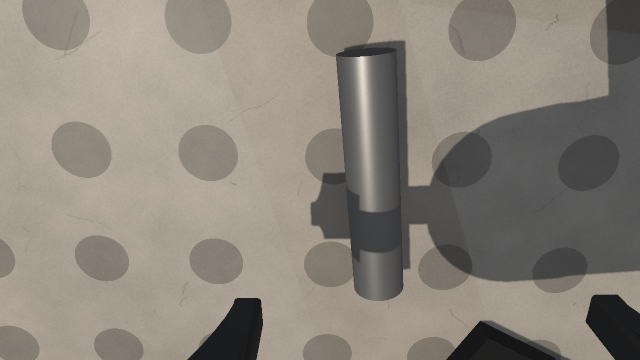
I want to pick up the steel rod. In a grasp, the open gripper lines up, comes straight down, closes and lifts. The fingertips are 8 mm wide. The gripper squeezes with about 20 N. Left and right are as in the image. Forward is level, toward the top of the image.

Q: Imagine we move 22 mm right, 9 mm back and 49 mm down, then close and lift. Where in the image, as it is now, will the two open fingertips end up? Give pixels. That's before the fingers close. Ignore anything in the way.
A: (331, 252) and (574, 249)

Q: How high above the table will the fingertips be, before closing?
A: 11 mm

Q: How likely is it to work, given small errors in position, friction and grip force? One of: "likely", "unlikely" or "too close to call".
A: too close to call

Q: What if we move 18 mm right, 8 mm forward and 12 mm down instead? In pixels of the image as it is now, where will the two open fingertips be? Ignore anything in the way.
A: (321, 267) and (630, 263)
